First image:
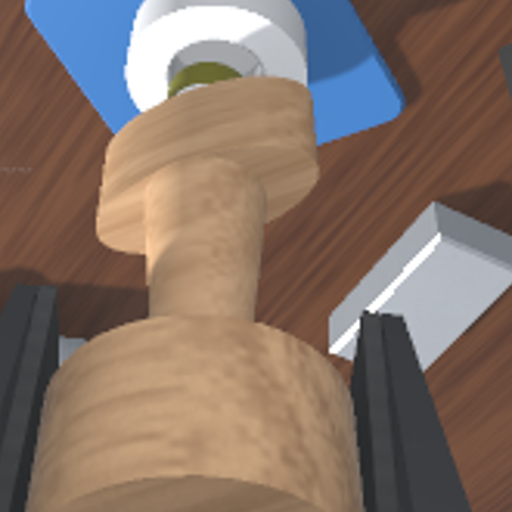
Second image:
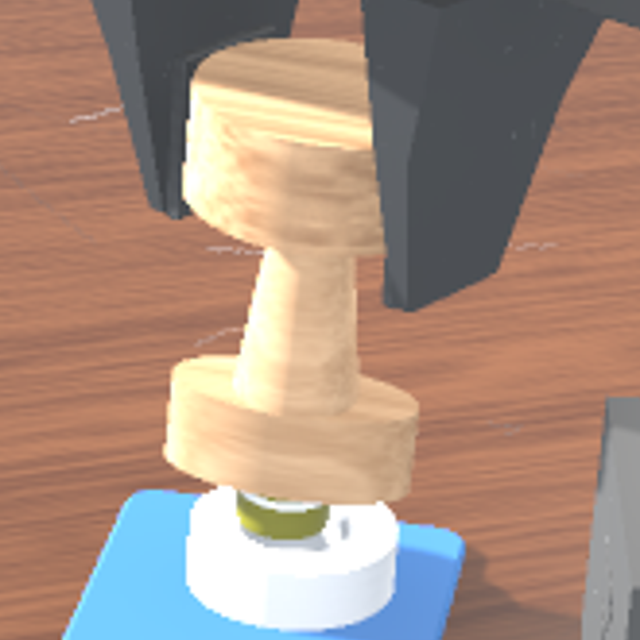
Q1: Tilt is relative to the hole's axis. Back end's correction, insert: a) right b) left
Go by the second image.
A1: b
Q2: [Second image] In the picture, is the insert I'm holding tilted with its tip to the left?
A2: Yes
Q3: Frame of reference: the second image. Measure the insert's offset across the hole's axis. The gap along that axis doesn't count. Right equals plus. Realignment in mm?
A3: 1.7 mm
